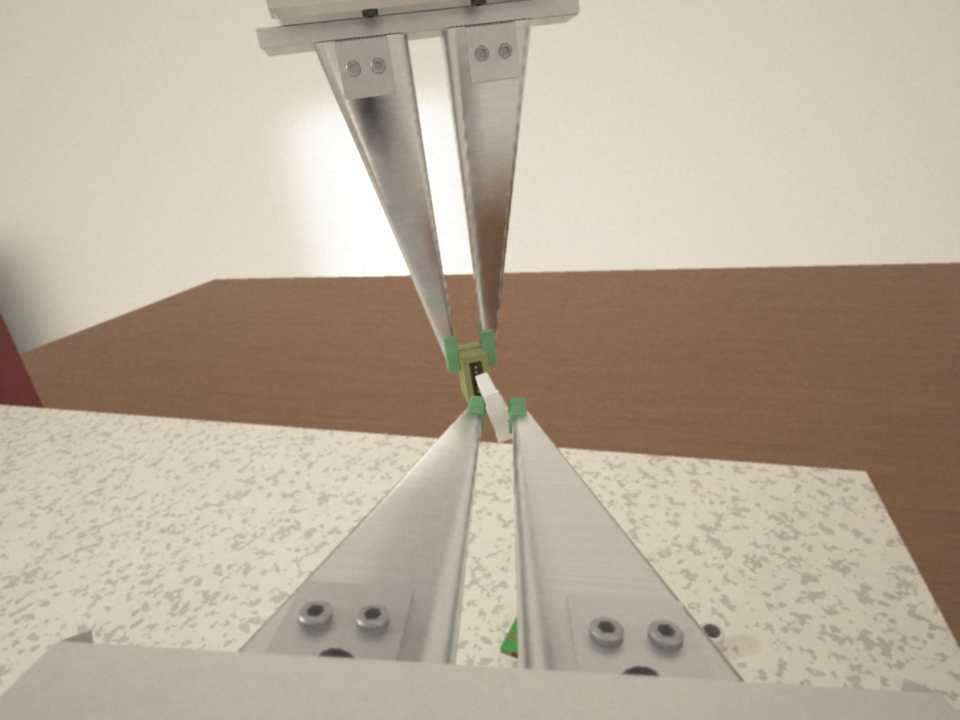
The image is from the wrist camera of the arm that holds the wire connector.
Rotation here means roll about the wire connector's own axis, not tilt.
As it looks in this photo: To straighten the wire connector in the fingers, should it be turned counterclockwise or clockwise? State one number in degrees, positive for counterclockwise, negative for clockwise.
-19
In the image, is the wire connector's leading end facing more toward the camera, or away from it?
Away
